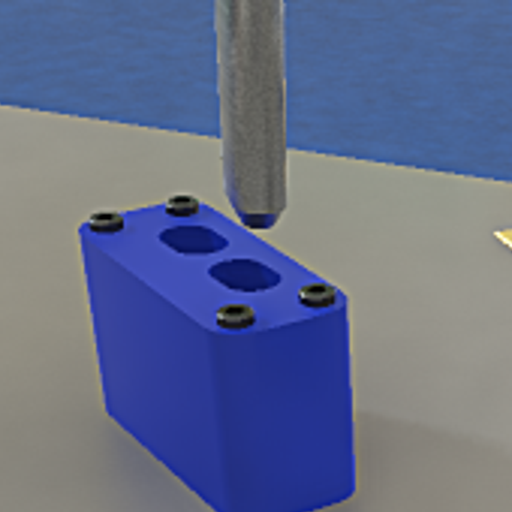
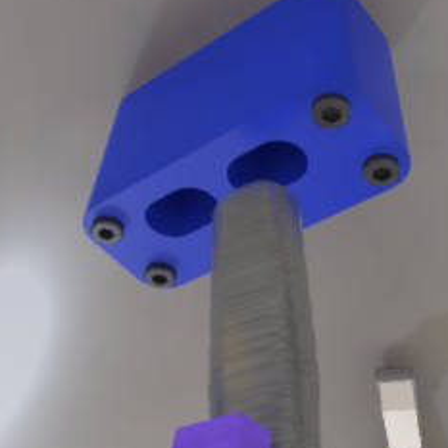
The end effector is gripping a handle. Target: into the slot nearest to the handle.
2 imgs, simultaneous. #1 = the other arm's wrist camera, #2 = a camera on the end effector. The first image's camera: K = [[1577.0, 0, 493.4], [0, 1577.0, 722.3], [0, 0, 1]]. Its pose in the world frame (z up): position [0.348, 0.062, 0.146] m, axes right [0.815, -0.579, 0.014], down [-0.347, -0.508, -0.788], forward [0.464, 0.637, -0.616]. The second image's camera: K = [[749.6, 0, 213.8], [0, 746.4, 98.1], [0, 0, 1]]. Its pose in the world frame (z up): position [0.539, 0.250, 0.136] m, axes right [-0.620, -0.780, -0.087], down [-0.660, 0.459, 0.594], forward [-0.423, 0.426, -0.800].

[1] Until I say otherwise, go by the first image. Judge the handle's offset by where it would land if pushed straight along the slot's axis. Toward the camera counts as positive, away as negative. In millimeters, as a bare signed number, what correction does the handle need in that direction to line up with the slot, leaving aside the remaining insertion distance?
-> 1.3

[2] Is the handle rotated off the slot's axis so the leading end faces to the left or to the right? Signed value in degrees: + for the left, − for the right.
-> 2.5

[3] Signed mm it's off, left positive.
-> -2.8 mm

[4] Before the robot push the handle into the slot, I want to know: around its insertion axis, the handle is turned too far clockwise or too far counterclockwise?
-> Too far clockwise

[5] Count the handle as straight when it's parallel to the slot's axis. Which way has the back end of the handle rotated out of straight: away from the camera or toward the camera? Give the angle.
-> Toward the camera, 4.7°

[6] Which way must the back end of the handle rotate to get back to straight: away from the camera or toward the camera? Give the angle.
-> Away from the camera, 4.7°
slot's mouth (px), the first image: (244, 275)
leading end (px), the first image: (256, 218)
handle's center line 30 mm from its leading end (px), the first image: (250, 40)
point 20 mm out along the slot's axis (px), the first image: (235, 160)
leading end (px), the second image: (255, 195)
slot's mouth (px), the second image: (267, 169)
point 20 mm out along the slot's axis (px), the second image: (263, 254)
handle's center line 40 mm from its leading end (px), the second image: (264, 412)
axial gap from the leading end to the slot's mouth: 9.6 mm
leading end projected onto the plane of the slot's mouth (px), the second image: (257, 158)
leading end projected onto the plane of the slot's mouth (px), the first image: (260, 271)
